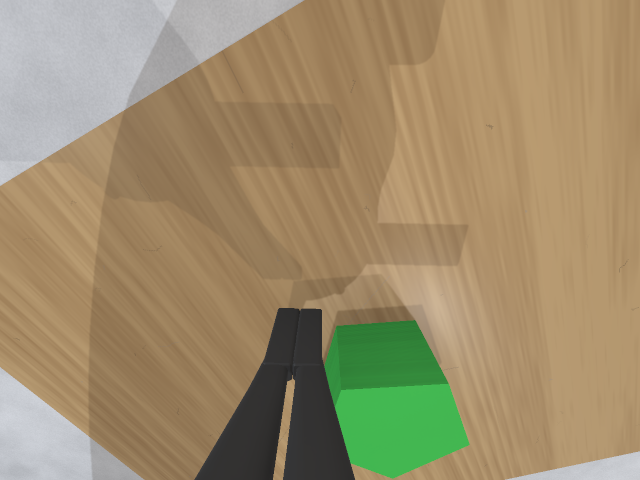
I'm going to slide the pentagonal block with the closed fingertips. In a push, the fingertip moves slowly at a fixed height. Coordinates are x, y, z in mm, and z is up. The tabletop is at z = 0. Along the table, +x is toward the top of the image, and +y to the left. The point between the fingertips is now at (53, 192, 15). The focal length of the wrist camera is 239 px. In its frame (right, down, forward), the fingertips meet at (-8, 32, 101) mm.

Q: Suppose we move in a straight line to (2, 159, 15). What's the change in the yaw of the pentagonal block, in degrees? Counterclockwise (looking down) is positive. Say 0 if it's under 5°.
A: 16

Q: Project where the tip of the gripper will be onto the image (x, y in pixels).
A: (367, 398)

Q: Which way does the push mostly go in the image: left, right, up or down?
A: down

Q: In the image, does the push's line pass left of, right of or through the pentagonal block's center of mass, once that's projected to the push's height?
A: Left of it

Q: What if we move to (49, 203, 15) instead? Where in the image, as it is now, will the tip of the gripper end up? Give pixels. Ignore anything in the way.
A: (274, 322)
